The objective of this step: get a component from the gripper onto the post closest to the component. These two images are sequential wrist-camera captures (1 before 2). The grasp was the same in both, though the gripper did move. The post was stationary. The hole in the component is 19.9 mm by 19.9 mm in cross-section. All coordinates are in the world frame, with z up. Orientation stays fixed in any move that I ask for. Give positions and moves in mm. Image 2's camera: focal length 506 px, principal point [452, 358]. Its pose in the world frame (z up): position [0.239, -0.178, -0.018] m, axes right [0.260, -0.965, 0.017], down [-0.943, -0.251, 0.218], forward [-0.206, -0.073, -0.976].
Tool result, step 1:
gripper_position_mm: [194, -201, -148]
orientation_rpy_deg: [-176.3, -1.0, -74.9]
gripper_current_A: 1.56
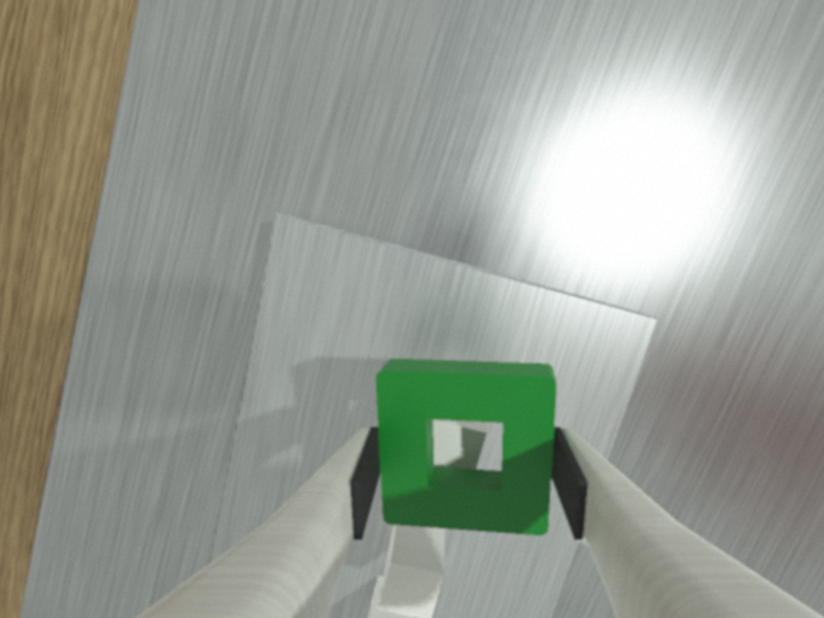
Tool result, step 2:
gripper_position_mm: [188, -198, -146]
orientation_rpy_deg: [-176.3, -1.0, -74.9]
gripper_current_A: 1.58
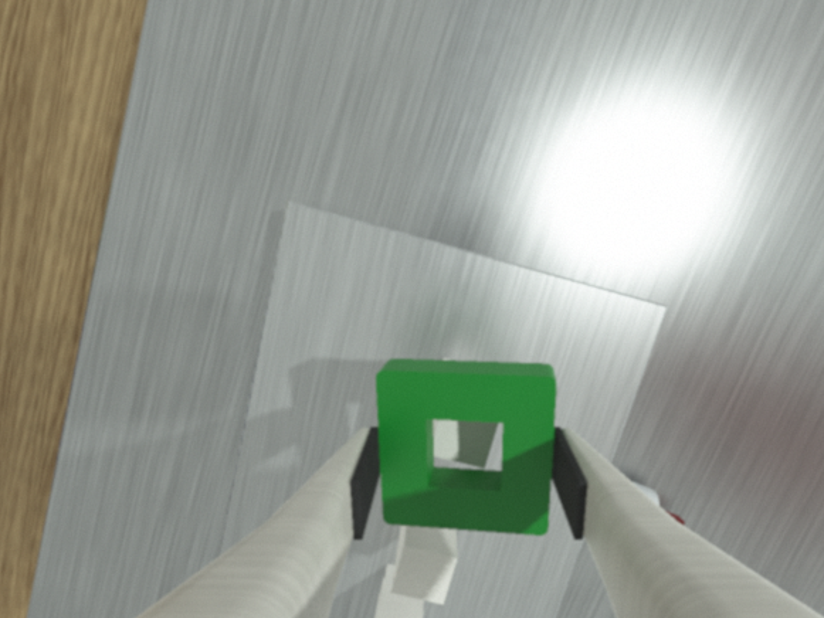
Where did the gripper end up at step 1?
[194, -201, -148]
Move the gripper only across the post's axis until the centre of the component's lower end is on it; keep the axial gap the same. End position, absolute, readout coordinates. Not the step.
[186, -198, -146]
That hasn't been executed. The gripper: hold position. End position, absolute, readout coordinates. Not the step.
[188, -198, -146]
